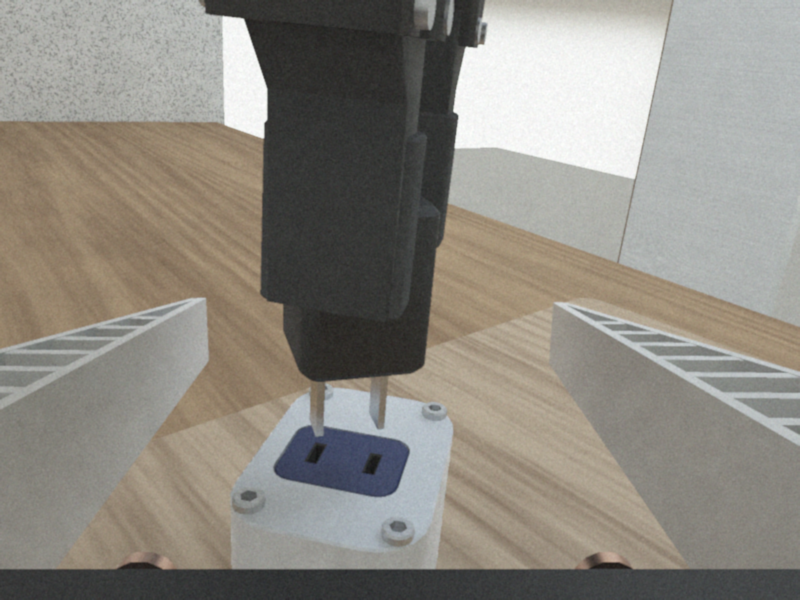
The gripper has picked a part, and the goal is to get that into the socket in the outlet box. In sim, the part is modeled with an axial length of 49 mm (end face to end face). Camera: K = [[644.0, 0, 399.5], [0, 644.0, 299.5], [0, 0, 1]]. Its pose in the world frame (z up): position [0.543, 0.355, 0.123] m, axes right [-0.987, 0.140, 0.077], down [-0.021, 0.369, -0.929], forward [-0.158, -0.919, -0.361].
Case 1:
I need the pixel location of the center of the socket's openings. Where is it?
(343, 458)
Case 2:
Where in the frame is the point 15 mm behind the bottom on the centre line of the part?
(350, 360)
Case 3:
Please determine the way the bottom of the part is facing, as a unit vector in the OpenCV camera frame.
[-0.08, 0.93, 0.36]
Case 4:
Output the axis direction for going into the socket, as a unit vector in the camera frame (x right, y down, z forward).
[-0.08, 0.93, 0.36]
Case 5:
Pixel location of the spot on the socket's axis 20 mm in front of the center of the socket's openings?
(348, 376)
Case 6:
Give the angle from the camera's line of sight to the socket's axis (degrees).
55
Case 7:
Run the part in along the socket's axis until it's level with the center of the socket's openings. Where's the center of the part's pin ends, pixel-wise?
(344, 468)
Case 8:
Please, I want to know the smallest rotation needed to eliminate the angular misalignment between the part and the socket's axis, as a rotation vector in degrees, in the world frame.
[0, 0, 0]
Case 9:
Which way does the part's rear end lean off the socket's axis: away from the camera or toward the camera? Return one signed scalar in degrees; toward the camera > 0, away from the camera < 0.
0
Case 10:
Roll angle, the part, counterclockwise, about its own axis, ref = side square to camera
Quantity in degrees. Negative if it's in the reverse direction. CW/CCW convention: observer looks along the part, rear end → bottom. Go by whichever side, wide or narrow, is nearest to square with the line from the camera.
16
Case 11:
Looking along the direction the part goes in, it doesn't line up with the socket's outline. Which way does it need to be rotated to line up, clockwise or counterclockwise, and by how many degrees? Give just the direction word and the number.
clockwise 30
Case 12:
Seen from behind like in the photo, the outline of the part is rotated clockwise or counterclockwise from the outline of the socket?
counterclockwise
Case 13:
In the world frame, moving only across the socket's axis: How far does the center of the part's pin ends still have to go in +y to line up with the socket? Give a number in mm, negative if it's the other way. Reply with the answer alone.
-3.5
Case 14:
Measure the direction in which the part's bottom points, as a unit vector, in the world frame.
[0.00, 0.00, -1.00]
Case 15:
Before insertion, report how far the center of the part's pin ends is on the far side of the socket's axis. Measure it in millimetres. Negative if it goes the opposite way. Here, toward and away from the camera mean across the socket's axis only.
-3.5
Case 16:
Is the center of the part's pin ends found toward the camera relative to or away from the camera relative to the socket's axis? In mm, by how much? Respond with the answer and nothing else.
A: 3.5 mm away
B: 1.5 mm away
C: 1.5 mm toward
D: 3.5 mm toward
D
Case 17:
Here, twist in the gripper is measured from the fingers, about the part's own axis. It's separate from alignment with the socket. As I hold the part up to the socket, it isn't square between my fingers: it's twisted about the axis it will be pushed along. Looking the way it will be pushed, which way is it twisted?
Counterclockwise
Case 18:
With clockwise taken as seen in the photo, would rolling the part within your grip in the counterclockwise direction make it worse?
Yes
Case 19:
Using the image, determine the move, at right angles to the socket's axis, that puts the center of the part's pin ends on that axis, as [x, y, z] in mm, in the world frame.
[-0.1, -3.5, 0.0]
